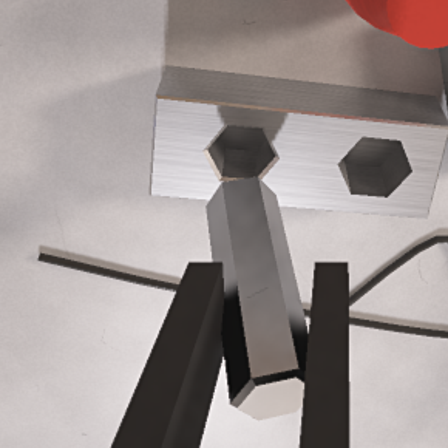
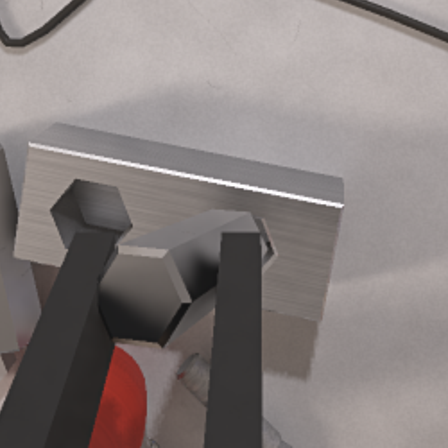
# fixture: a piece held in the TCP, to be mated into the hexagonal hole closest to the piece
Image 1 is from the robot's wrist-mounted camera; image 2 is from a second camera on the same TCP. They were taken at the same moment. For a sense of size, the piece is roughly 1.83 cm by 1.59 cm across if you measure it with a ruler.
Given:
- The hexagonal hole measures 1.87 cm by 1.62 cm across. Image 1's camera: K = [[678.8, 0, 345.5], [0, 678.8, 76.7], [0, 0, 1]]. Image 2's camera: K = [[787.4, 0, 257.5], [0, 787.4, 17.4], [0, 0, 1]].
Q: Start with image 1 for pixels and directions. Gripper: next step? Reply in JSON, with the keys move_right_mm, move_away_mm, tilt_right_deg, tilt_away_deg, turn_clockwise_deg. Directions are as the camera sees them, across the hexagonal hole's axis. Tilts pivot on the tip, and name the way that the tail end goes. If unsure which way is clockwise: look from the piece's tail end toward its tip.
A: {"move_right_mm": -0.8, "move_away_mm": -5.8, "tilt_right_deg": -11, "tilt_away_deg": -13, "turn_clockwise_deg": 9}
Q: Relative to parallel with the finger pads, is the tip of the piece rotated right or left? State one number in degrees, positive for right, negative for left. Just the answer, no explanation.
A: -14
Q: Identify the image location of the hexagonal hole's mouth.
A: (241, 154)
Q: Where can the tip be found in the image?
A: (241, 197)
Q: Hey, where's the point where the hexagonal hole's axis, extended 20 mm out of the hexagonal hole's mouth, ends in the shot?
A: (238, 196)
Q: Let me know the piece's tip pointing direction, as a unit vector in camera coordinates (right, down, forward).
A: [-0.25, -0.60, 0.76]
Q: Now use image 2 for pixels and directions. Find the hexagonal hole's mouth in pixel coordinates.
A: (237, 247)
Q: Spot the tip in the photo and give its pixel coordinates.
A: (230, 244)
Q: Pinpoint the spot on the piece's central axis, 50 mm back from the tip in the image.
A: (148, 291)
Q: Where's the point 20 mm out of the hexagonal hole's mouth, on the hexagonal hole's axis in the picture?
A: (226, 285)
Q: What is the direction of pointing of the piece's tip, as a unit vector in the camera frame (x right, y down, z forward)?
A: [0.25, 0.12, 0.96]
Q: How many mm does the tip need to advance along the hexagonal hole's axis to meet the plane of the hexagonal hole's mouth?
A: 11.9 mm
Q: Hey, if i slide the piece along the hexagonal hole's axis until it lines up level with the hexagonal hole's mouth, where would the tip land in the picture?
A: (237, 225)
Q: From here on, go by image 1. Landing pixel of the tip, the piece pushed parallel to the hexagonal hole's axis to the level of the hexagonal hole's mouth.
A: (242, 173)
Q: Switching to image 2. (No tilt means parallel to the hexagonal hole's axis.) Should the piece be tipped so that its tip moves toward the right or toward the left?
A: Its tip should move toward the left.
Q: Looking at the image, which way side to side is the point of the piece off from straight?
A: Right
